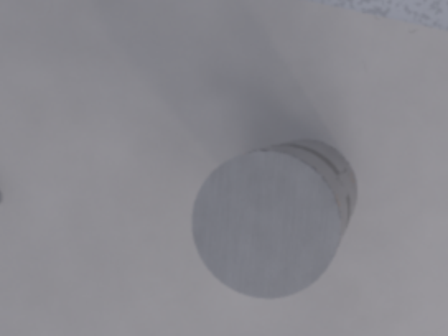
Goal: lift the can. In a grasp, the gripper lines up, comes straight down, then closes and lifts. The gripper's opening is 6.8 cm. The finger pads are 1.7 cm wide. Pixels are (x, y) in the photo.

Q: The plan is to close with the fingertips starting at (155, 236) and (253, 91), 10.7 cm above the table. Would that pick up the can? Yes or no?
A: No
